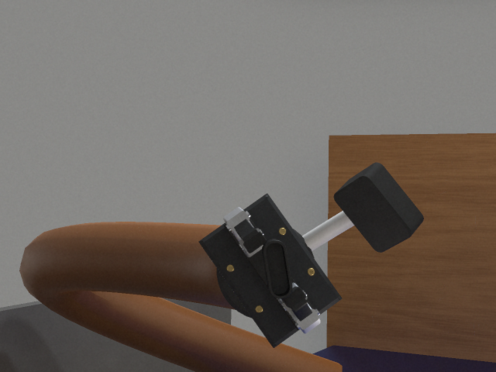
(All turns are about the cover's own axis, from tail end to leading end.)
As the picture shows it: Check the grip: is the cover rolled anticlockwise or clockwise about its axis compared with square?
clockwise
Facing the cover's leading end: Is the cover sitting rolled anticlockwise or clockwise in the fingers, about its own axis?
clockwise
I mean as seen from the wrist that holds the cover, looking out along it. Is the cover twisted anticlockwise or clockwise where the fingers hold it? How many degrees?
anticlockwise, 26.1°
